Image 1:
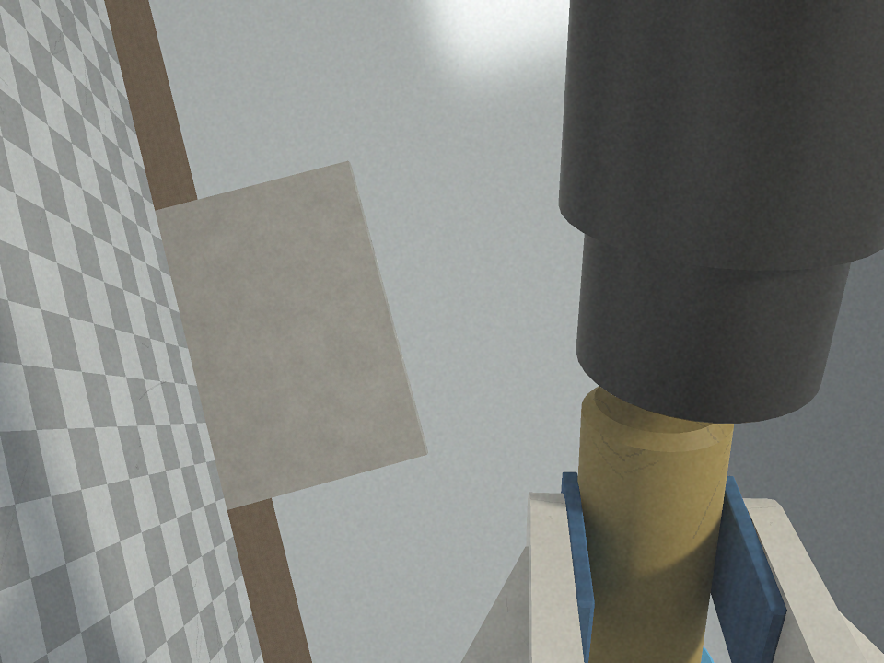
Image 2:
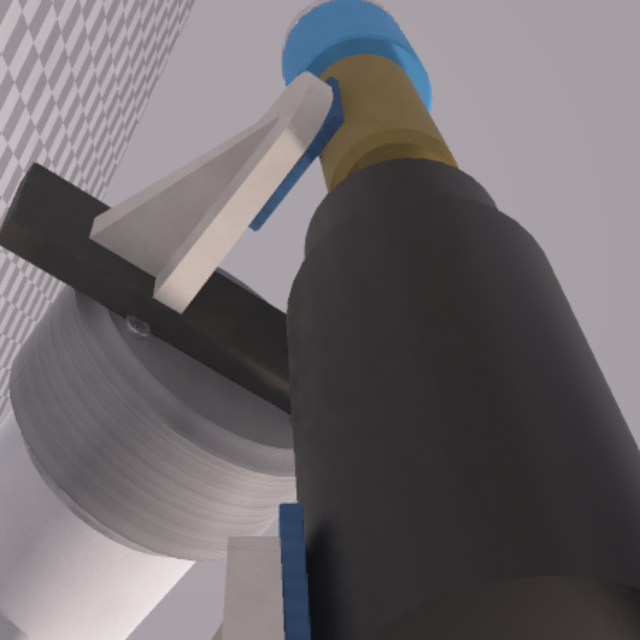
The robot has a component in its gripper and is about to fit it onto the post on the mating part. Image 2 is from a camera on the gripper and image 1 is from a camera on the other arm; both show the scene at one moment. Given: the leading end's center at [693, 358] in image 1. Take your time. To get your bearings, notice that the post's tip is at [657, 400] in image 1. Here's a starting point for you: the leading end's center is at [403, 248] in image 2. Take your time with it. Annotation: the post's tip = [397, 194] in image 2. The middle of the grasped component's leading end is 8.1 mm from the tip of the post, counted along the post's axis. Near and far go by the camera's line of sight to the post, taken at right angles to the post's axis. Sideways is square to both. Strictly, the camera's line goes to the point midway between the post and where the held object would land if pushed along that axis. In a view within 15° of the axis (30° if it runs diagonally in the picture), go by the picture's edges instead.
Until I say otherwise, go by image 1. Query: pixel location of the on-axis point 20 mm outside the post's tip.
[670, 254]

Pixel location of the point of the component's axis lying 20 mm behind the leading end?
[718, 199]

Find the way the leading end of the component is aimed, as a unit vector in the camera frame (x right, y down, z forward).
[0.02, 0.89, 0.46]

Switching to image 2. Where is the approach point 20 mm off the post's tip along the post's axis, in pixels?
[418, 249]

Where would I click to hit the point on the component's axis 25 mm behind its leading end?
[427, 341]

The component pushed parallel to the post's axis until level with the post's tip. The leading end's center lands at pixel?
[395, 227]

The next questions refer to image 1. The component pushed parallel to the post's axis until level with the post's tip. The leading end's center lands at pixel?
[687, 417]

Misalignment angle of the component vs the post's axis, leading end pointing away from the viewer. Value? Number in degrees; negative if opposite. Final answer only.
+3

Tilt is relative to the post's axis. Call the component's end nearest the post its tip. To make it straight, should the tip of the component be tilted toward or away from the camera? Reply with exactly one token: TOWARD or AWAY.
TOWARD

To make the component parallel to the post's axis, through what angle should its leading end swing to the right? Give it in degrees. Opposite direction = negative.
+2

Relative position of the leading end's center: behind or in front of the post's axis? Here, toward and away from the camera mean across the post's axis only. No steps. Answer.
in front

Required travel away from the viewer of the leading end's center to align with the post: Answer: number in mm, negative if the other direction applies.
+3
